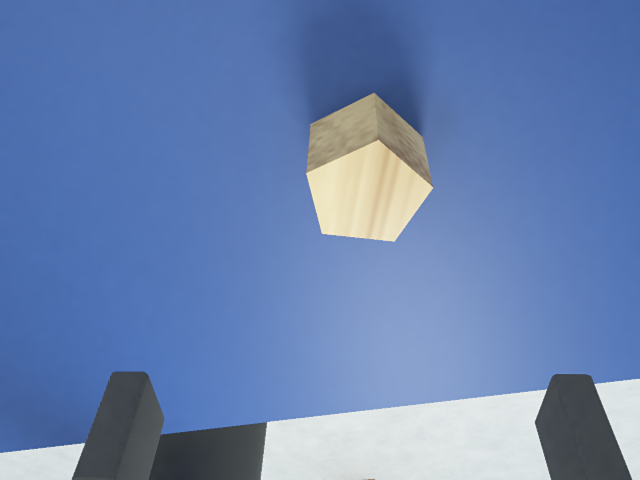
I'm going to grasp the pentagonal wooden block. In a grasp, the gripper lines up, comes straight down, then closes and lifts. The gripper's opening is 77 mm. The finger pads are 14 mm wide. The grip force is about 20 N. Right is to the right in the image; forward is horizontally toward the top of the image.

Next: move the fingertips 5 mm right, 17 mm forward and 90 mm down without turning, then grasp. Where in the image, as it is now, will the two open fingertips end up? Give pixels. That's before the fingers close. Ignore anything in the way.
(235, 109) and (491, 105)

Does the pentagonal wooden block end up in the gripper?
No

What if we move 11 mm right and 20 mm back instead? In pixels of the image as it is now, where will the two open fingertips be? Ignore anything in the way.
(220, 450) and (567, 454)

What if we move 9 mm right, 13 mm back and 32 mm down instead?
(231, 319) and (531, 319)

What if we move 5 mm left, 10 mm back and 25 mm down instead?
(169, 331) and (482, 332)
